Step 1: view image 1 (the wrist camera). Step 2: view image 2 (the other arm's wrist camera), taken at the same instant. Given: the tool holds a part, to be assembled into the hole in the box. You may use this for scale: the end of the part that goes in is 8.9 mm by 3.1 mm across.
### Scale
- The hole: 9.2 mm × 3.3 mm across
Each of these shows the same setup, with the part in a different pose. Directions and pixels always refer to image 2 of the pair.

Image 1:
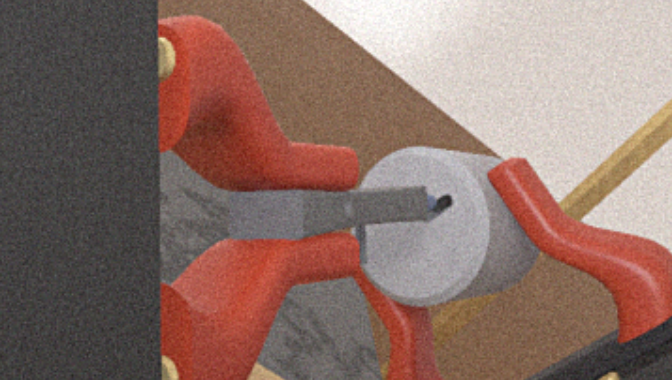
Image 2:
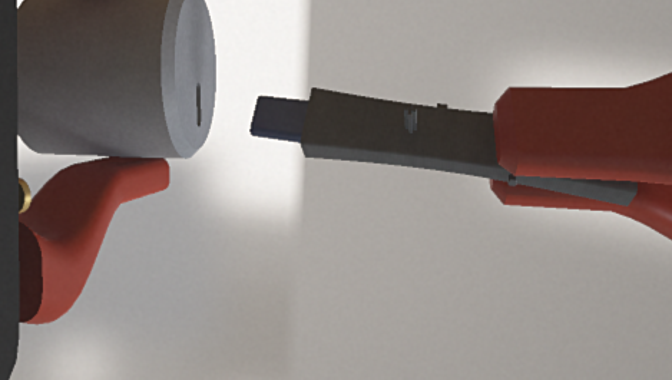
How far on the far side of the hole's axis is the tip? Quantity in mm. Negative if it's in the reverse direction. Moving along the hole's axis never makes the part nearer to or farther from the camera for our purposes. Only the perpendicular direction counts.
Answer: 0
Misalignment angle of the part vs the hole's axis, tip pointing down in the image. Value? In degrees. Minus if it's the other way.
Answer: -6
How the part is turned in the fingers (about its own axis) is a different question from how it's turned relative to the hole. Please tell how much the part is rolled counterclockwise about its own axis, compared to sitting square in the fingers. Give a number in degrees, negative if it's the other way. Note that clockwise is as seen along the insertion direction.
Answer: 0
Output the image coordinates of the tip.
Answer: (255, 115)
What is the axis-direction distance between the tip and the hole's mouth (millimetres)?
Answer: 12 mm

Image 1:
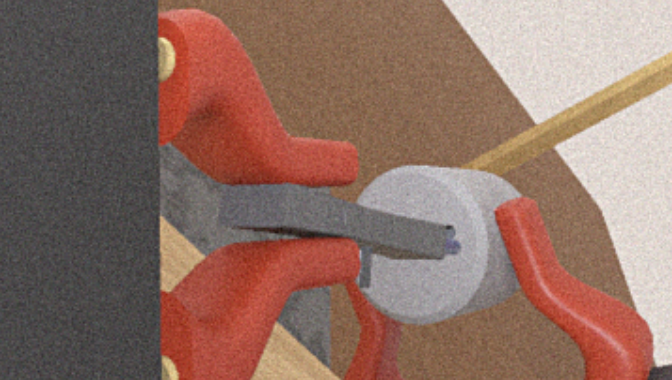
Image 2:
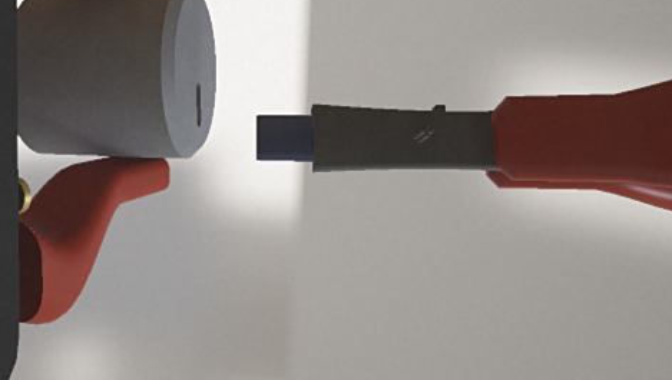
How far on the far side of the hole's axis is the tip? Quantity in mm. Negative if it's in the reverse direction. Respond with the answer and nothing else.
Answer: -3
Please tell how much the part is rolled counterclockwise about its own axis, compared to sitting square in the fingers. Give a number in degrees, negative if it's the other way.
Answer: 0
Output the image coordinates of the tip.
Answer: (255, 137)
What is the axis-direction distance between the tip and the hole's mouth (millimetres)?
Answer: 12 mm

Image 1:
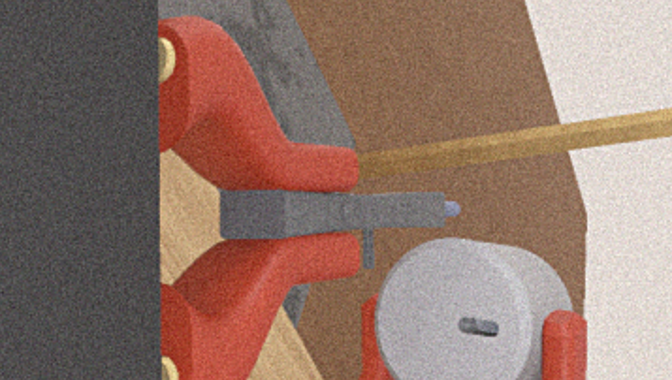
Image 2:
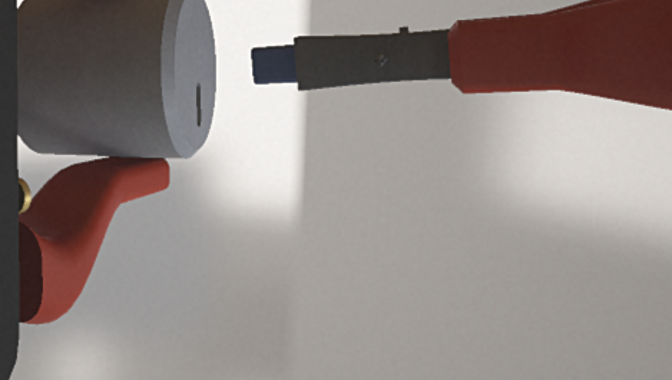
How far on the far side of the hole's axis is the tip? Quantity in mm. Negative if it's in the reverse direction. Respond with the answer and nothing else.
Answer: +23
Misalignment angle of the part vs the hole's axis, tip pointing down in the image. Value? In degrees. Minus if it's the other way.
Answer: +3
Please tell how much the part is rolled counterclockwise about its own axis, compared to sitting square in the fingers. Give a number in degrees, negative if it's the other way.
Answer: 0
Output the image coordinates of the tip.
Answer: (253, 66)
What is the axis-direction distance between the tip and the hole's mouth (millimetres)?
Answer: 7 mm

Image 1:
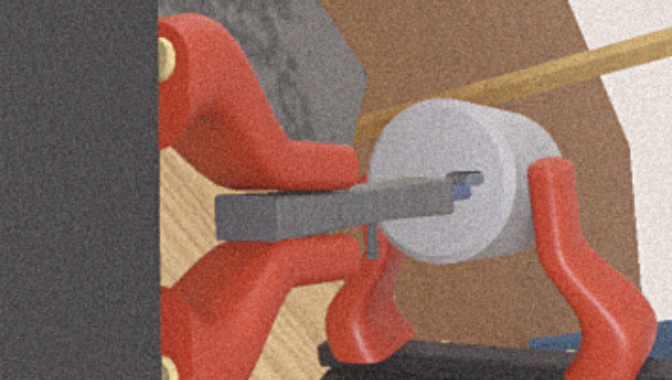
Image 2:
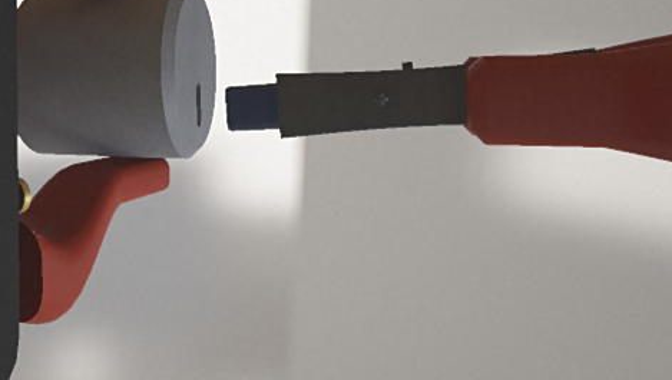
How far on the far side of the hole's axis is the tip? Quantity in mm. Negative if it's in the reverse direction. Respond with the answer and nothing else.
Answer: -3
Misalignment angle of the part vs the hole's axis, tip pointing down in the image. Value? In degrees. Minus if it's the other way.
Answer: +4
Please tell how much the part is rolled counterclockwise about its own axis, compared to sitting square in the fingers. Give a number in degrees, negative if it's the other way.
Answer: -3
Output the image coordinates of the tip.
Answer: (227, 109)
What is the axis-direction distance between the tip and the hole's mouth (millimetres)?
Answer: 7 mm

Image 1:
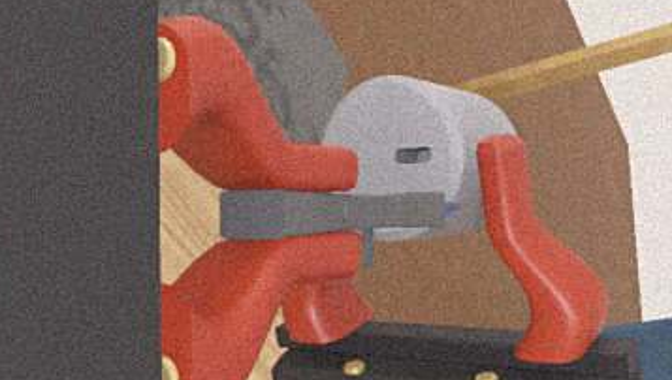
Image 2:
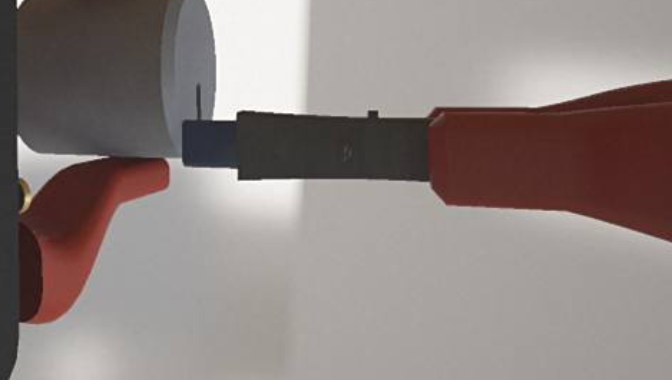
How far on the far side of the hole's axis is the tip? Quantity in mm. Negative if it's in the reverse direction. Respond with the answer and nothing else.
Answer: -11
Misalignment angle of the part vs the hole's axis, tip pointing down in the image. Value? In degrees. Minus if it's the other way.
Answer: 0
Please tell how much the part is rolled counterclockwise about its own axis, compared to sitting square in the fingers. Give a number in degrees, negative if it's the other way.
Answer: 0
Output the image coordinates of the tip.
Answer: (184, 143)
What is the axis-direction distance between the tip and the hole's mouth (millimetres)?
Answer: 0 mm

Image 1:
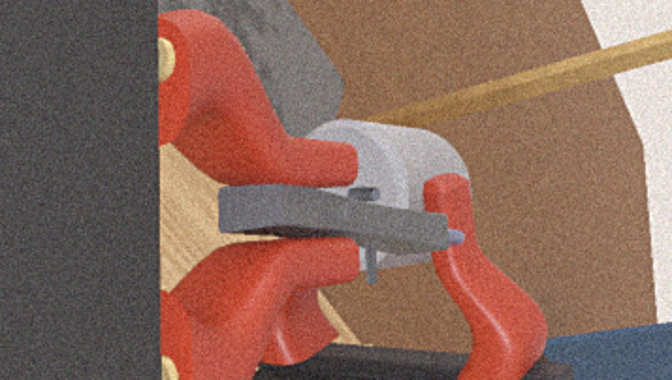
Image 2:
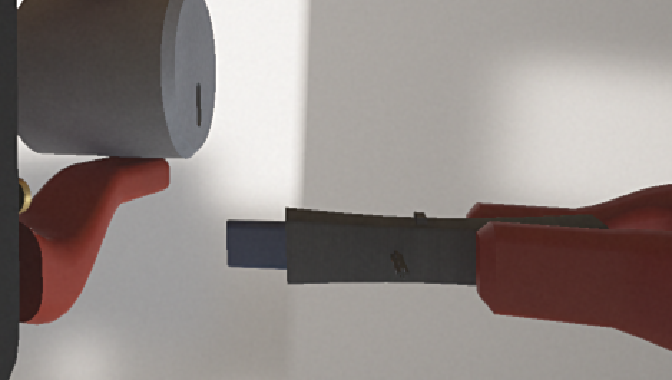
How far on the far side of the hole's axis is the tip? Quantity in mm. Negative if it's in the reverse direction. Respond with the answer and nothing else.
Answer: -6
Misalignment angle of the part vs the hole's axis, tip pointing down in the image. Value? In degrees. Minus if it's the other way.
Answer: +1
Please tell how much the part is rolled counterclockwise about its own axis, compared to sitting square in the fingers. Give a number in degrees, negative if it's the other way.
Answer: +7
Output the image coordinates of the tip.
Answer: (227, 243)
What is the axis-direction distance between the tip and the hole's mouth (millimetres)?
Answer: 8 mm
